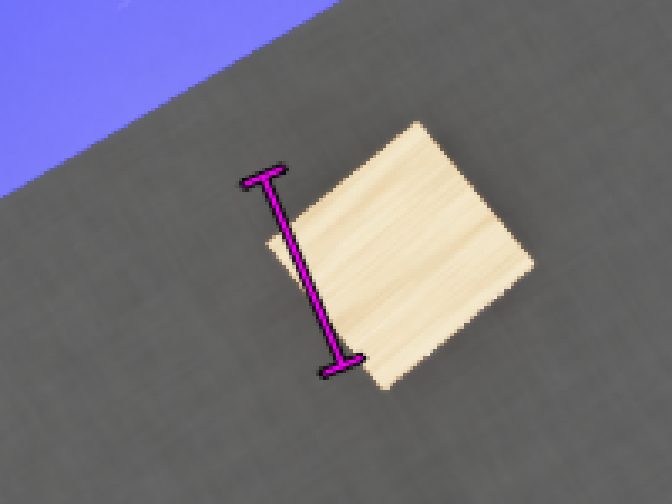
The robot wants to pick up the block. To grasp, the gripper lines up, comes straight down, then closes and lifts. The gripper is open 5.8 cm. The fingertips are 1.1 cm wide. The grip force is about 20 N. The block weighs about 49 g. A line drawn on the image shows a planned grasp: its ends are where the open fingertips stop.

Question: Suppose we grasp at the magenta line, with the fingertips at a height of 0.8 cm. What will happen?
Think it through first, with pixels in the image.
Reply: Open fingertips: [263, 176] and [342, 365]
Way in: a finger hits the block at [357, 357].
Answer: A finger hits the block on the way in.
